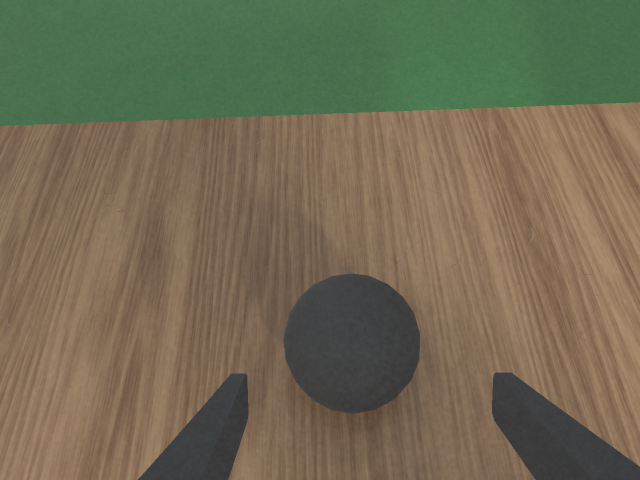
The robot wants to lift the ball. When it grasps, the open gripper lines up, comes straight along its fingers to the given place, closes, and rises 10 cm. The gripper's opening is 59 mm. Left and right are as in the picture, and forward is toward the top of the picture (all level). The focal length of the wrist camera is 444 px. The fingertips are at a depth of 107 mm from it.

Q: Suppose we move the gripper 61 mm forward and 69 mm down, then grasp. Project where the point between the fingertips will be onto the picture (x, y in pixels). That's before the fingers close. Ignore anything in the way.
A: (349, 291)

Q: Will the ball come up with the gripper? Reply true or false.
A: false

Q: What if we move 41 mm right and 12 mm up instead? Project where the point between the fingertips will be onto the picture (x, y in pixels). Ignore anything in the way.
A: (561, 379)

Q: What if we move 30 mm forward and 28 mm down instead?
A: (357, 319)

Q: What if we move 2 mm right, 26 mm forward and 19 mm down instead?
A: (367, 323)

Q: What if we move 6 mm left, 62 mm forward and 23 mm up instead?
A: (340, 139)

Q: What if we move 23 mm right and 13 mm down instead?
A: (451, 405)

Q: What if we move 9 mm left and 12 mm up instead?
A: (334, 380)

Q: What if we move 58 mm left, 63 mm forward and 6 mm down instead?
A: (182, 203)
